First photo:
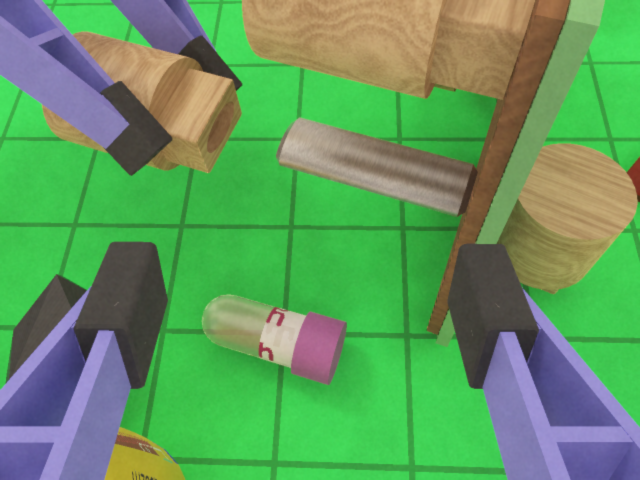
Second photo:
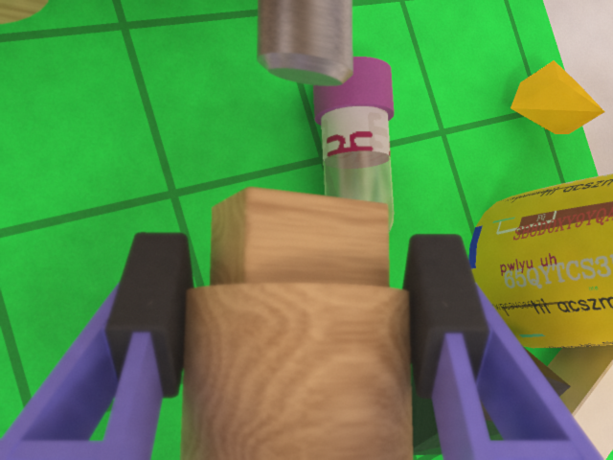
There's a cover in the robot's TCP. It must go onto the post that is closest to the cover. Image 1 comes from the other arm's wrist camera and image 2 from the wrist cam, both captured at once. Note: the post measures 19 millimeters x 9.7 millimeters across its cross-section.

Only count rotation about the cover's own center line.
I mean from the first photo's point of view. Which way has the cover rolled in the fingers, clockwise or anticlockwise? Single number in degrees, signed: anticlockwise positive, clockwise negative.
+26.4
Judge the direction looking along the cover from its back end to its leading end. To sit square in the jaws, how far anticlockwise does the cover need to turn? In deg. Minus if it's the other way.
+26.4
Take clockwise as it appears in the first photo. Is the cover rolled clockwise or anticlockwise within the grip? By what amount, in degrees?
26.4° anticlockwise
